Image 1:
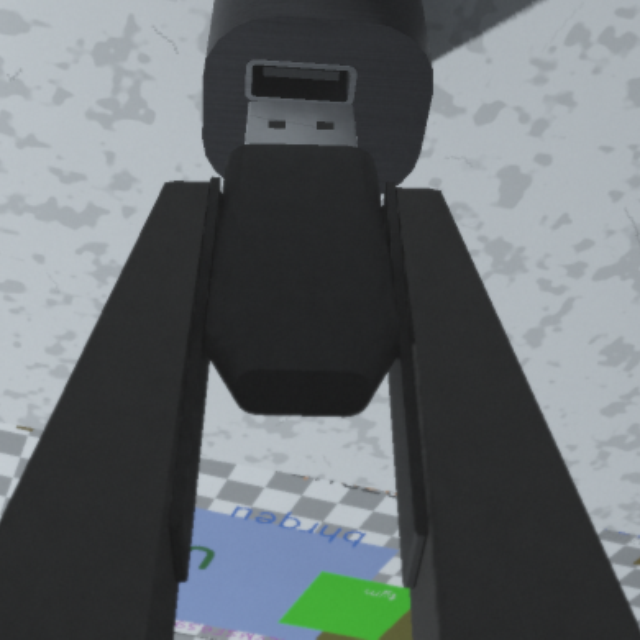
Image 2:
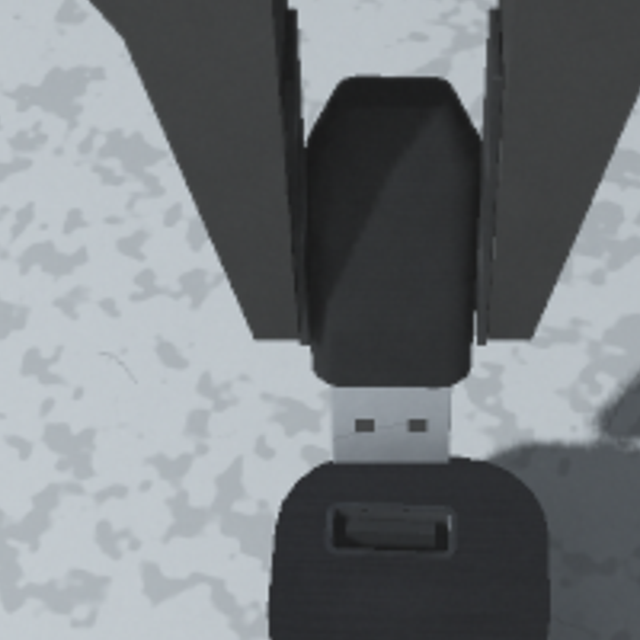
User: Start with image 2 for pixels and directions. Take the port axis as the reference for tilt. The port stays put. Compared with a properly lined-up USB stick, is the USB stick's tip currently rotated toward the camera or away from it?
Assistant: The tip is rotated 11° toward the camera.

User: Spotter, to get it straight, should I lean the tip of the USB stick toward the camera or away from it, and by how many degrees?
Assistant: Away from the camera, 11°

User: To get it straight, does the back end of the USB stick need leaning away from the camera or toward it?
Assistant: Toward the camera

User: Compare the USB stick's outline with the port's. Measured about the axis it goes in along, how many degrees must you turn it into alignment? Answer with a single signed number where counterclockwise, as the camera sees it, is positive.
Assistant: -3 degrees

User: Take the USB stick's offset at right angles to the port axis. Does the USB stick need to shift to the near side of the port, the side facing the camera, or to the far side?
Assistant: near
